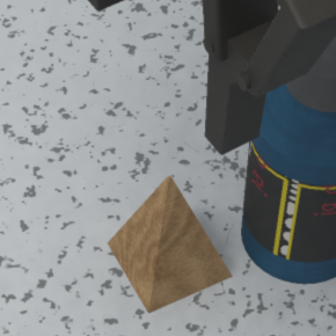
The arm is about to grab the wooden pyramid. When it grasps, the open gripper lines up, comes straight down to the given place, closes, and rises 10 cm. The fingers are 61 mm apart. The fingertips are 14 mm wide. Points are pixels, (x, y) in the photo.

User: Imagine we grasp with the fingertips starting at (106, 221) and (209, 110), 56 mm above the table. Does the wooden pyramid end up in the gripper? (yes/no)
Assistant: no
